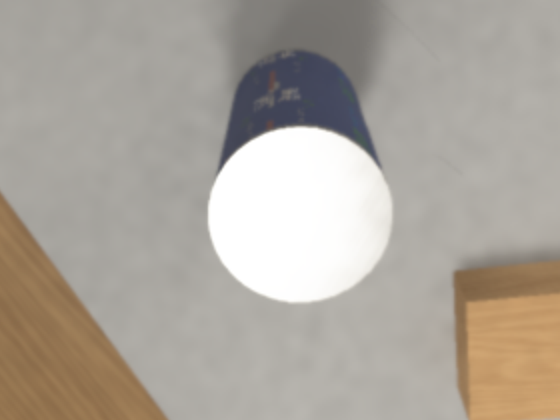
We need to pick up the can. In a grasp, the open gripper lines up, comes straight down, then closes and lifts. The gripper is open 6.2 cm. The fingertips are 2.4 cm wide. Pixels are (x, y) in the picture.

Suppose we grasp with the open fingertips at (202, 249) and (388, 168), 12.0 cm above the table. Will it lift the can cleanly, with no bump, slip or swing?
Yes.
